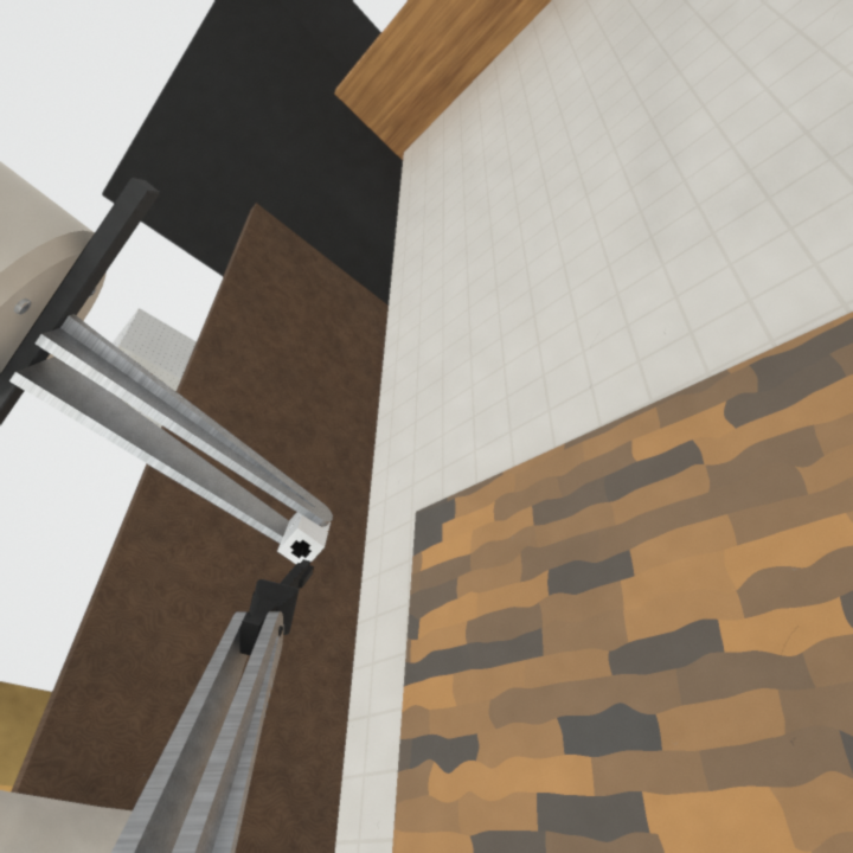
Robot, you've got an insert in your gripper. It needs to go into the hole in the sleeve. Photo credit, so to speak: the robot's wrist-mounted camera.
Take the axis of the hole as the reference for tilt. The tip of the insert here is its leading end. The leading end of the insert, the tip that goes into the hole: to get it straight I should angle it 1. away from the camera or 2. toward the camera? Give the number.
2
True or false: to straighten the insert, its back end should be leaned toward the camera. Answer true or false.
false
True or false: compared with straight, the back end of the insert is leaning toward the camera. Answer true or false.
true
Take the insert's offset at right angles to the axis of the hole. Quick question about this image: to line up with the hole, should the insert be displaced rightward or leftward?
It should be displaced leftward.
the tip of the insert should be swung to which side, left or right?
left
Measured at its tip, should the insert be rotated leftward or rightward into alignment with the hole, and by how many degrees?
Leftward, 10°
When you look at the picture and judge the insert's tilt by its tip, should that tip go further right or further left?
The tip should go further left.
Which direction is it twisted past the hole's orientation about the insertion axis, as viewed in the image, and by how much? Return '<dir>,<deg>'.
counterclockwise,28
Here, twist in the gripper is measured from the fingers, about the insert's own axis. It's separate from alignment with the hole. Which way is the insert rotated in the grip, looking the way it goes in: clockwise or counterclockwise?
clockwise
